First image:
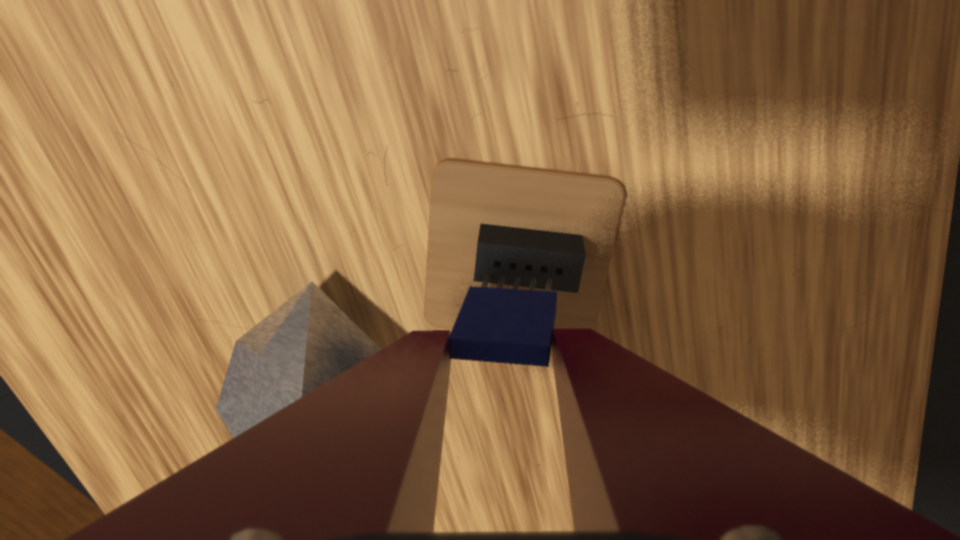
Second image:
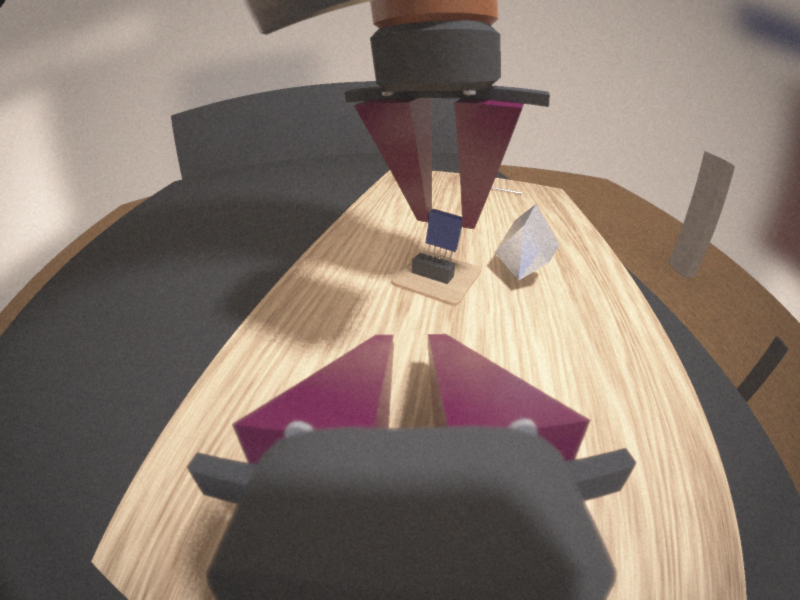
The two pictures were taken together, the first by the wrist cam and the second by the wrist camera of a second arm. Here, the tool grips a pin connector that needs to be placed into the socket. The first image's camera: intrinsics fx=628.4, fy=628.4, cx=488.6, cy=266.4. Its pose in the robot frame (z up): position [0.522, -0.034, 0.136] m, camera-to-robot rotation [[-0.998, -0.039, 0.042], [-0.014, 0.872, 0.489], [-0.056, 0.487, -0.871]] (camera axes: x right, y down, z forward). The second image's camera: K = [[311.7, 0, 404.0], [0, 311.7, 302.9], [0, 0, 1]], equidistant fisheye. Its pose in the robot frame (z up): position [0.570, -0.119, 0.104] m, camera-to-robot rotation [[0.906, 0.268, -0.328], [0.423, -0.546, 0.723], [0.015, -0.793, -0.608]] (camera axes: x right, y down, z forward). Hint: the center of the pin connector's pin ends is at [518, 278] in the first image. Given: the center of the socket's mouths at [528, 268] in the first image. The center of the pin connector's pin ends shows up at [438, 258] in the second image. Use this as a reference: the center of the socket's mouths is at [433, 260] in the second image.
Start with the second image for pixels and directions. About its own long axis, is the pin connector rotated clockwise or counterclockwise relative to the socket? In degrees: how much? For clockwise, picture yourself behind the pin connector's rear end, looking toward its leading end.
7 degrees counterclockwise
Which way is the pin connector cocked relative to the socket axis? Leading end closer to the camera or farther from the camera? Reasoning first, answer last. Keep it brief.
If it were straight, the pin connector would be seen about 61° from end-on
It's seen about 57° from end-on
Its rear end leans 61 - 57 = 4° closer to the camera, so its leading end points farther from the camera
So: Farther
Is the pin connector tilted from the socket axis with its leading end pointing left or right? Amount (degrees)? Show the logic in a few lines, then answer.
Leading end at [438, 258]
30 mm back along its center line: [447, 213]
If it were straight, that would be at [442, 211]
The difference has a component of 4.8 px right
At about 1.82 px/mm, that's 4.8 / 1.82 = 2.6 mm
Its rear end leans asin(2.6 / 30) = 5° that way, so its leading end points left
So: 5 degrees left
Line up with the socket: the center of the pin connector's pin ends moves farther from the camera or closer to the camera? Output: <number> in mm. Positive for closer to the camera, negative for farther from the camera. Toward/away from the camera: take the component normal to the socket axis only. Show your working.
The second image: leading end at [438, 258], socket at [433, 260]
The first image: leading end at [518, 278], socket at [528, 268]
Let g be the gap along the axis, d the offset away from the second image's camera, and s the offset to the right in the second image
s ≈ 2.8 mm
In the second image it looks 1.6 mm out along the axis: 0.87 g + 0.49 d = 1.6
In the first image it looks 2.4 mm out along the axis: 0.49 g + 0.84 d + 0.23 s = 2.4
Solving: g = 1.0 mm, d = 1.5 mm
So: 1.5
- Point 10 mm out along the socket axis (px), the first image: [528, 291]
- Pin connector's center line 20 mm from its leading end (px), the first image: [505, 324]
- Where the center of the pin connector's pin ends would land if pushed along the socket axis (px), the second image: [438, 260]
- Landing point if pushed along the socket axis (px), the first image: [518, 276]
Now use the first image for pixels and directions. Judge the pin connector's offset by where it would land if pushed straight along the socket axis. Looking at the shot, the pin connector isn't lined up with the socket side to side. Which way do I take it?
Right
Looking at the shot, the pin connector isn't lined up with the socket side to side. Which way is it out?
Left
